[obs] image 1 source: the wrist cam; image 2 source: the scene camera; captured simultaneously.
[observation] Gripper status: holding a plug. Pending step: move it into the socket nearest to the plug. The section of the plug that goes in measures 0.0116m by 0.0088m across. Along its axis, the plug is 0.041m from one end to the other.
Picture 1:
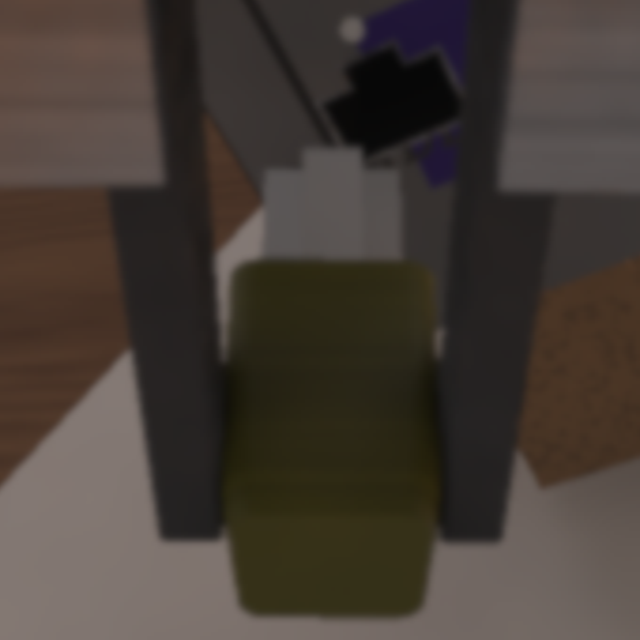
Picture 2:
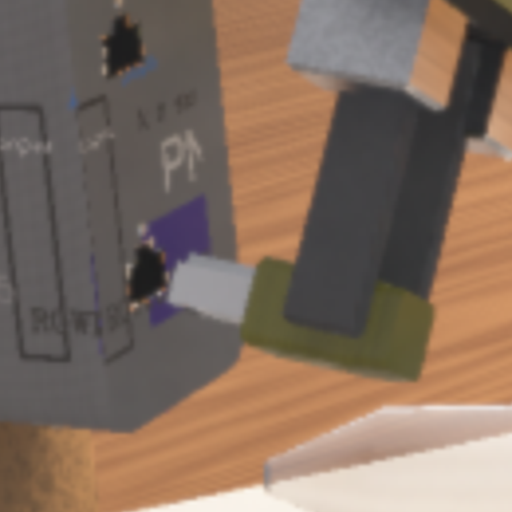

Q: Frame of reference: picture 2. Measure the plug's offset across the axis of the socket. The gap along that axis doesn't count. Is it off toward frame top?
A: No

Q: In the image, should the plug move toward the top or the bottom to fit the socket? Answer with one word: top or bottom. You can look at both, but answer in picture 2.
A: top

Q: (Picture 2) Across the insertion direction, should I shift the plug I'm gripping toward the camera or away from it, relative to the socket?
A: I should shift it away from the camera.

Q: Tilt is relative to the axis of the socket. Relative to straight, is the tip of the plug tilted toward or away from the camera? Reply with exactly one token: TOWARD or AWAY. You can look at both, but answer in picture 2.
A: TOWARD

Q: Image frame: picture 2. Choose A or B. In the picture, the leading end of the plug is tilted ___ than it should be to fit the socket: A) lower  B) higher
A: B

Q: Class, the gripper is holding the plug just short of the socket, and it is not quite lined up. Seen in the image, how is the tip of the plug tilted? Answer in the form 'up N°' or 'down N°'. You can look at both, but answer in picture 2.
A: up 7°

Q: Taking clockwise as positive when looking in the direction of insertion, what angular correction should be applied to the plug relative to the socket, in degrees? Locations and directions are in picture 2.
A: -28°
